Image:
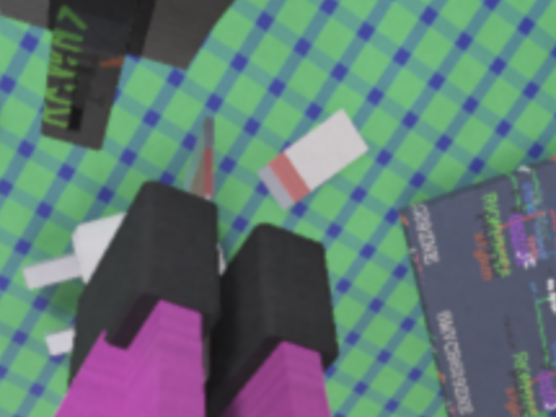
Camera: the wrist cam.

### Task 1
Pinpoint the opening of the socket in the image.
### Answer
(78, 101)

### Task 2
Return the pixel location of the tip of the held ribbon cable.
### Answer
(198, 150)

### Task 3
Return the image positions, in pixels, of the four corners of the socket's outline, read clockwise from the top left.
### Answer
(77, 64), (91, 68), (78, 133), (66, 130)

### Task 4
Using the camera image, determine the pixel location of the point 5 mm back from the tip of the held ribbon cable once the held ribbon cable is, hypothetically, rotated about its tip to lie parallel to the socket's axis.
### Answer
(191, 185)

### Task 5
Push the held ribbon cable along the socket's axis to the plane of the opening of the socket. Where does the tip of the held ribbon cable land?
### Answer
(209, 98)

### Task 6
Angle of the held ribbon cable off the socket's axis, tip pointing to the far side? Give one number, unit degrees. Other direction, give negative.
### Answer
0

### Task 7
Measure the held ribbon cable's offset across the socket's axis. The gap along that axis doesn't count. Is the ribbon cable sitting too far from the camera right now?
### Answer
No

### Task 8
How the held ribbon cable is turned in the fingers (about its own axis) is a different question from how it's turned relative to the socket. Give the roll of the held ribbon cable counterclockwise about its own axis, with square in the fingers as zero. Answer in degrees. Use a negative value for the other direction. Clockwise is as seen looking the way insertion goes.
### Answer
14

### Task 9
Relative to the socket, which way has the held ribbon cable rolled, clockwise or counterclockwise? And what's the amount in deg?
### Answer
counterclockwise, 3 degrees

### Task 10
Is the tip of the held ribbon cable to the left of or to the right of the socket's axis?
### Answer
right

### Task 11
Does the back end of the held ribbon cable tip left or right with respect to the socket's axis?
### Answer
right

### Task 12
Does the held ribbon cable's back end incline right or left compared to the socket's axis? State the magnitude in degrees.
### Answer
right, 9 degrees
